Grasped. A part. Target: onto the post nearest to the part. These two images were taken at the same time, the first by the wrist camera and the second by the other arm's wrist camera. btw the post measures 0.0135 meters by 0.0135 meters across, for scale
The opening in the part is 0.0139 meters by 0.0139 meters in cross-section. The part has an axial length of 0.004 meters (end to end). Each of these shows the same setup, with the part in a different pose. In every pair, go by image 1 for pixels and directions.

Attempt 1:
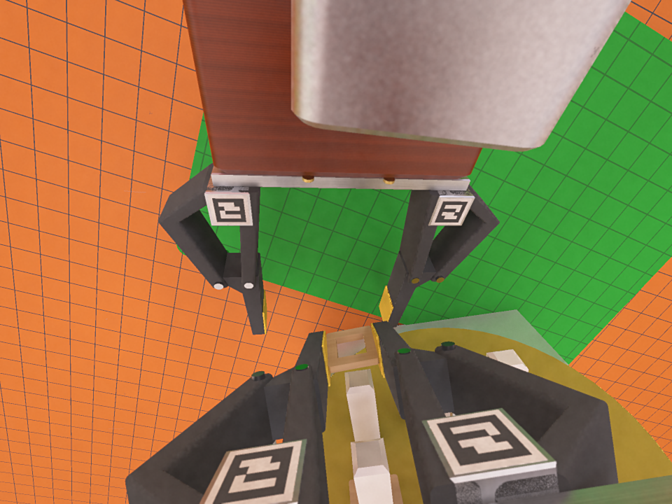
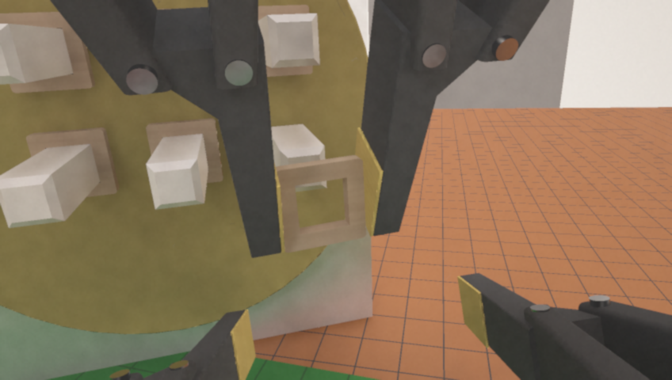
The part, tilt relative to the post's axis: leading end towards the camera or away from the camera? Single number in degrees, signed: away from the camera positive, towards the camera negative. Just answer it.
-1

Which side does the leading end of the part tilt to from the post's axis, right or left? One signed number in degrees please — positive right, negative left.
2

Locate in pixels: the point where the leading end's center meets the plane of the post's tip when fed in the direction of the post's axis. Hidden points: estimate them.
(355, 371)

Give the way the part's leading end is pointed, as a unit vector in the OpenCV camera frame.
[0.18, 0.89, 0.42]

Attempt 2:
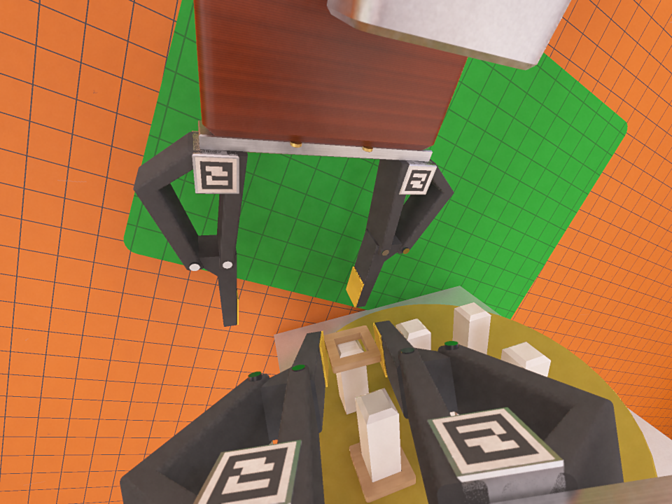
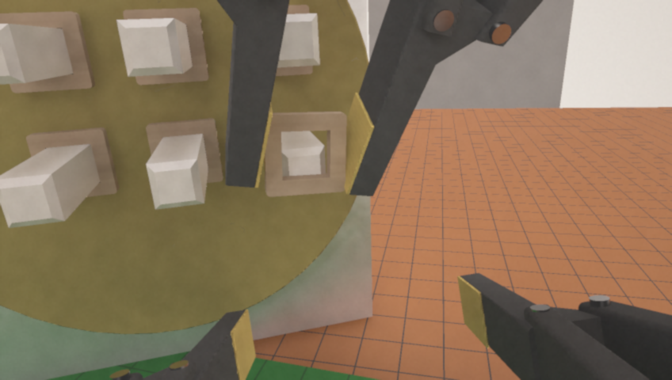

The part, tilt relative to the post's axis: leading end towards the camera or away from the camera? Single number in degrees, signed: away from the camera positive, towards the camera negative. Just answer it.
1

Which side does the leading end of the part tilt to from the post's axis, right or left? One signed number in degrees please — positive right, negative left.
0

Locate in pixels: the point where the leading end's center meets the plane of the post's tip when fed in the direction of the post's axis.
(351, 352)

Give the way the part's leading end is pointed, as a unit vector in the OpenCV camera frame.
[0.12, 0.90, 0.41]

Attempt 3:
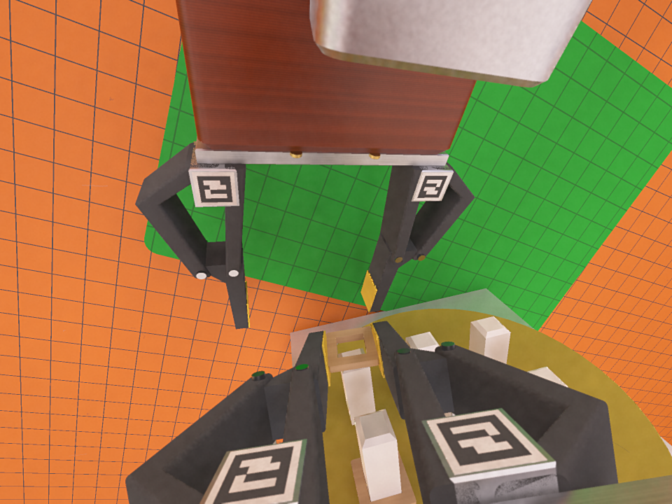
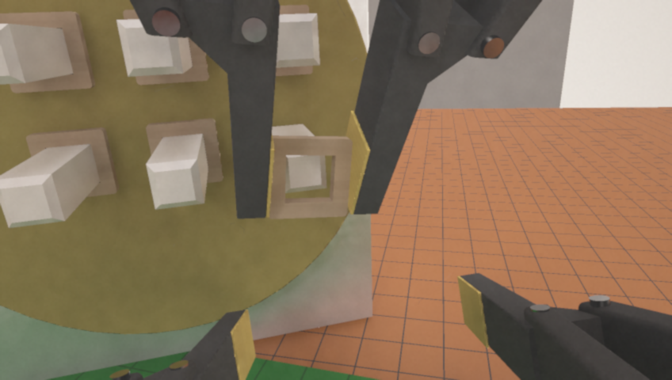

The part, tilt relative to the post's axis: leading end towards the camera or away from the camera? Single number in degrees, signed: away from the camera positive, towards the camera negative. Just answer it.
0

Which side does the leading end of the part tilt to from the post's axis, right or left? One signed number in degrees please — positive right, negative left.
0

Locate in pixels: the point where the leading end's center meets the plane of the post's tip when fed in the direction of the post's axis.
(352, 357)

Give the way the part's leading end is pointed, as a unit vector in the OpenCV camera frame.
[0.14, 0.89, 0.44]

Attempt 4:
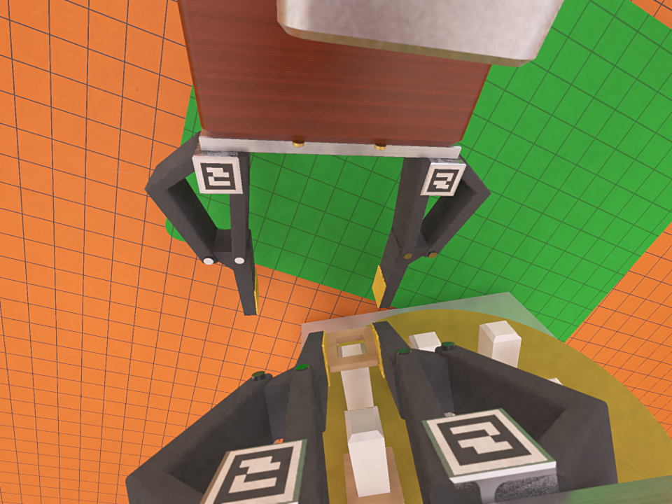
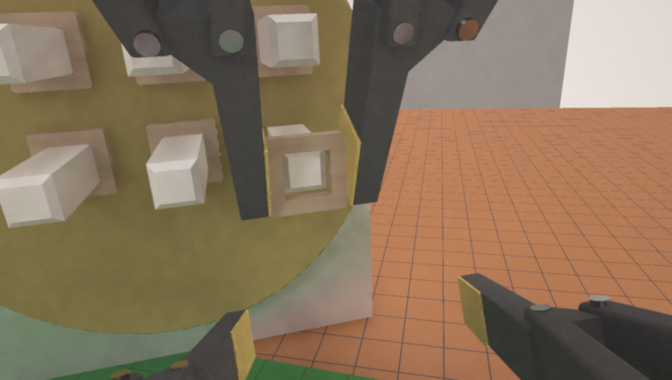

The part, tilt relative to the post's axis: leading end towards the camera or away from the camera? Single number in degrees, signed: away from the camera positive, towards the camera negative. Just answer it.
0

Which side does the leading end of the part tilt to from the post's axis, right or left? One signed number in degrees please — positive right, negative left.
0

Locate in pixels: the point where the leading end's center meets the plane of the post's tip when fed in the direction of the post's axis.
(351, 351)

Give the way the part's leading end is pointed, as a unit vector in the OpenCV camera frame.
[0.14, 0.89, 0.44]
